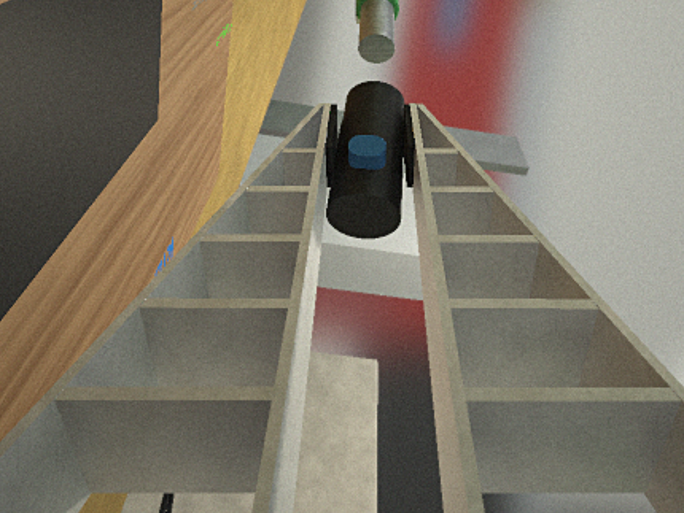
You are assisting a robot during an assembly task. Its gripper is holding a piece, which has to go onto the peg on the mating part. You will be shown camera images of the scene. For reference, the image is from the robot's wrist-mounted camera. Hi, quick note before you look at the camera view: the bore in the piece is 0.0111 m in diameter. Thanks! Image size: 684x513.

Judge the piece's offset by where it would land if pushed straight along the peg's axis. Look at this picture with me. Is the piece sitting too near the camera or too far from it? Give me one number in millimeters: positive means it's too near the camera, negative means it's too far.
-5.5 mm

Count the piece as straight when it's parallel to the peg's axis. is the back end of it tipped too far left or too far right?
left

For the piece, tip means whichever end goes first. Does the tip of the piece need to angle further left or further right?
Further left
